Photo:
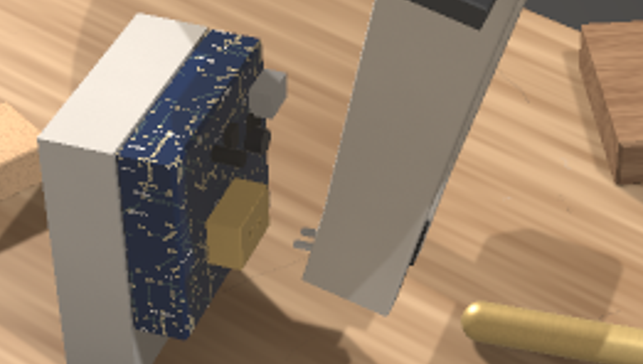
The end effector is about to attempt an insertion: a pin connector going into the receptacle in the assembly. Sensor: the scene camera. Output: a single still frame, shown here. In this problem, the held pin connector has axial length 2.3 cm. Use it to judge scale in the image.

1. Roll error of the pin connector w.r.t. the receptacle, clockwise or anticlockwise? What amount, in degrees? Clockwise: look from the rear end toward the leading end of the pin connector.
Hard to tell from this view: somewhere between 32° clockwise and 12° anticlockwise. A closer look or another angle would help.

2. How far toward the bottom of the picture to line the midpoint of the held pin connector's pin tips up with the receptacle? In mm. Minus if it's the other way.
-0.1
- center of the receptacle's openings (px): (255, 227)
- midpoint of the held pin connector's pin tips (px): (298, 237)
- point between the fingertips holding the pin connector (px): (362, 263)
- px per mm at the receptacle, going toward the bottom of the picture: 4.0
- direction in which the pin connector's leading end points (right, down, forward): [-0.96, -0.19, 0.21]
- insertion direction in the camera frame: [-0.96, -0.19, 0.20]
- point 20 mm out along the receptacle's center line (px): (330, 243)

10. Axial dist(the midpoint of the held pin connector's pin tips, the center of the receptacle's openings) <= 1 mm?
no
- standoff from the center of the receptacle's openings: 11.4 mm
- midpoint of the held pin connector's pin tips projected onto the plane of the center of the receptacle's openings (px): (255, 227)
